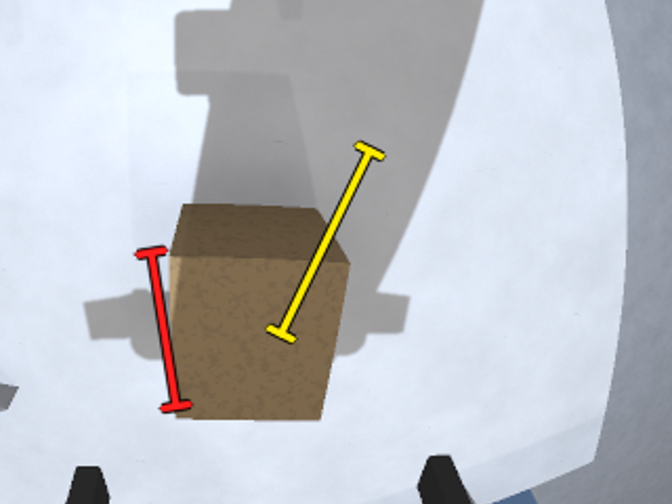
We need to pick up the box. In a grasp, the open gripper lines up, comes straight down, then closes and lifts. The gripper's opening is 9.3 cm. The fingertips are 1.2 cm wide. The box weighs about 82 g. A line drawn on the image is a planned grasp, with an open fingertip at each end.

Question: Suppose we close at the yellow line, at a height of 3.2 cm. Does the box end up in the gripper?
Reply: No.
